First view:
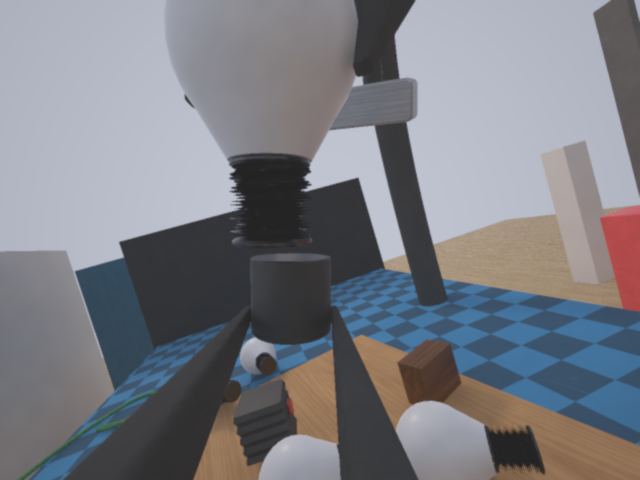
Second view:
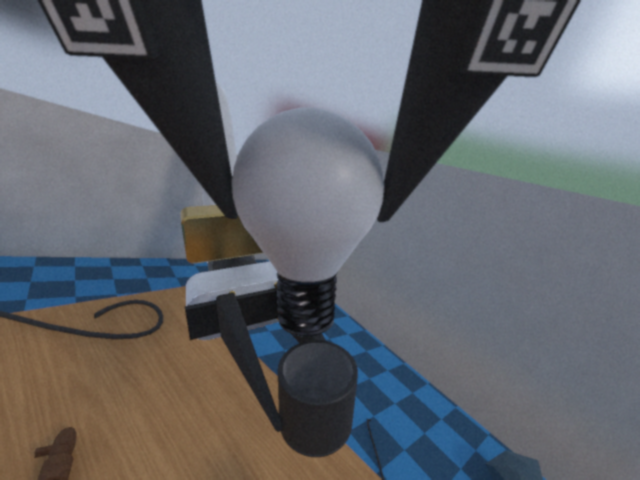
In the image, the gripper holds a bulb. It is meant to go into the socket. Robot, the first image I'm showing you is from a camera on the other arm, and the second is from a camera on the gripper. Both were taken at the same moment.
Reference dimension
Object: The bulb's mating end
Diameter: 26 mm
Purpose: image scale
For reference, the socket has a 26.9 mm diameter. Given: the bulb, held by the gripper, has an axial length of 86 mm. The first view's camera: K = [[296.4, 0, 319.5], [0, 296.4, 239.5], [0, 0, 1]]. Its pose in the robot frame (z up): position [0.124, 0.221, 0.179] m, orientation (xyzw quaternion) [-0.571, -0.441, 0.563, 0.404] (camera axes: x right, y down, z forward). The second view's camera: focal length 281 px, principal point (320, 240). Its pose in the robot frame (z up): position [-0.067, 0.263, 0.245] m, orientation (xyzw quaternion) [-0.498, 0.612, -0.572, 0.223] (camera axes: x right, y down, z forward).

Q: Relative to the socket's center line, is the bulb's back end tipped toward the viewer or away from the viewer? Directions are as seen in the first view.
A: toward
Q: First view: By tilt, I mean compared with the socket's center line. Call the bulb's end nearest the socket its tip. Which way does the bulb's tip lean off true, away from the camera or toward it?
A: Away
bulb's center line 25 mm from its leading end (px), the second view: (307, 269)
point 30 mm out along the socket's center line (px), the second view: (320, 302)
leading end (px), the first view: (272, 244)
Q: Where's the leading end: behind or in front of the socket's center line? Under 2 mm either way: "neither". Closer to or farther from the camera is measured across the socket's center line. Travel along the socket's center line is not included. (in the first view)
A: in front
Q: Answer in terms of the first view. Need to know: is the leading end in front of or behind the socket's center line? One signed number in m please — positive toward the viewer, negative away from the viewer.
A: +0.0207
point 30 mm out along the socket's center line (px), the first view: (291, 179)
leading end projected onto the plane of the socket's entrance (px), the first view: (272, 263)
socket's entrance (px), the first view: (291, 256)
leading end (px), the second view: (306, 319)
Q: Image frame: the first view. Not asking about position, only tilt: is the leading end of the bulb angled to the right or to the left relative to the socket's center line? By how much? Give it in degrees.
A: right, 1 deg
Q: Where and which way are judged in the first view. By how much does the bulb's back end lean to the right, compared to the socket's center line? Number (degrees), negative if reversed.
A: -1
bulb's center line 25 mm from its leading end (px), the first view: (270, 164)
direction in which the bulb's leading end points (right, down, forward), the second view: [-0.03, 0.94, 0.34]
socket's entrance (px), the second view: (317, 367)
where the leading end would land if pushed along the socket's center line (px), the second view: (306, 330)
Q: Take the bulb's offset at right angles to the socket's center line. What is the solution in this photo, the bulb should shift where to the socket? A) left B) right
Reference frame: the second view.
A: B
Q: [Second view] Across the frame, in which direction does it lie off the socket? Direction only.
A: left
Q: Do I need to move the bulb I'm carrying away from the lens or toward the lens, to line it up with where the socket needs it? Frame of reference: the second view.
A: I need to move it toward the lens.
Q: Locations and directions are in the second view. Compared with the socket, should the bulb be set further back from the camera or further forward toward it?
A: Further forward
